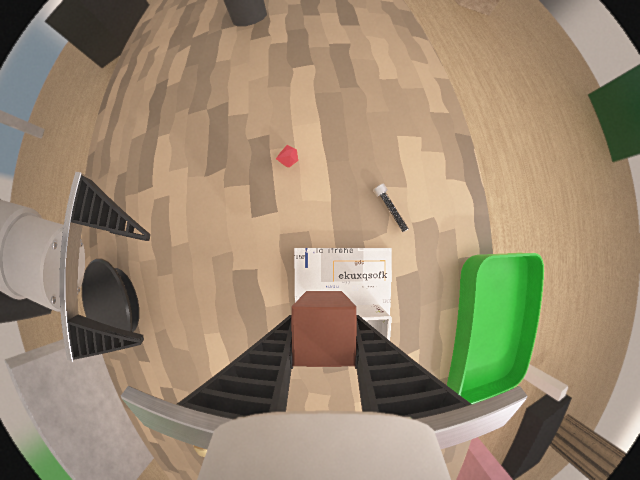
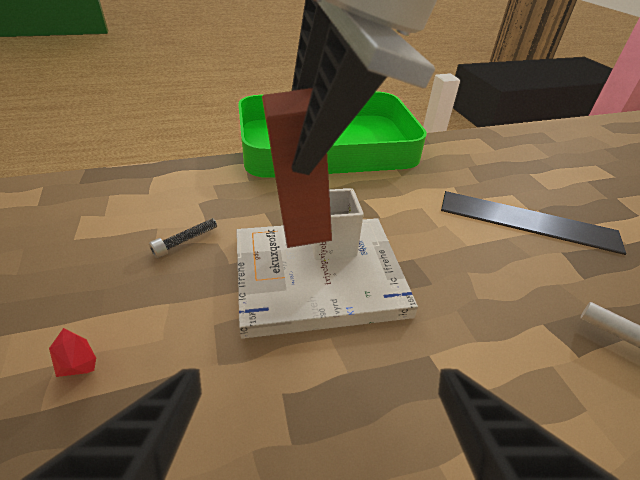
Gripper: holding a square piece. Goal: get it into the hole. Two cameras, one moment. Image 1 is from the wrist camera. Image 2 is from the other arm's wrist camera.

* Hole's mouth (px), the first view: x=371, y=335
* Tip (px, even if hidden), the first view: x=324, y=308
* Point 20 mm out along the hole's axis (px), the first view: x=377, y=345
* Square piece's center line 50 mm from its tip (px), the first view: x=324, y=324
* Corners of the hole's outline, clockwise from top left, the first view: x=356, y=320, x=388, y=319, x=386, y=348, x=355, y=350
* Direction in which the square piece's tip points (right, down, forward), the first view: [0.00, 0.12, 0.99]
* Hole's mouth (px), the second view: x=336, y=202
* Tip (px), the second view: x=306, y=230
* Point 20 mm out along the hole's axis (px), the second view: x=338, y=175
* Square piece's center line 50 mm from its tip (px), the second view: x=297, y=149
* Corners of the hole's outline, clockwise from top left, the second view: x=314, y=192, x=350, y=190, x=359, y=212, x=320, y=215
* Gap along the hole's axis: 9 mm
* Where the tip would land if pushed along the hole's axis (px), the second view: x=306, y=242
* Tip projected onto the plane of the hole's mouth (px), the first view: x=324, y=305
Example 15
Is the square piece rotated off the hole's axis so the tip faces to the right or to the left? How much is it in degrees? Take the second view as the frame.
Right, 6°
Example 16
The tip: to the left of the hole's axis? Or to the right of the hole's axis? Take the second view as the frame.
Left
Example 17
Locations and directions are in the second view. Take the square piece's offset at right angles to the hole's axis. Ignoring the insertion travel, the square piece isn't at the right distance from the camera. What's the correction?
Move it farther from the camera.
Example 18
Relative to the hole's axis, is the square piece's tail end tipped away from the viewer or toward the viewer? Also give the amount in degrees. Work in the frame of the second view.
Toward, 1°
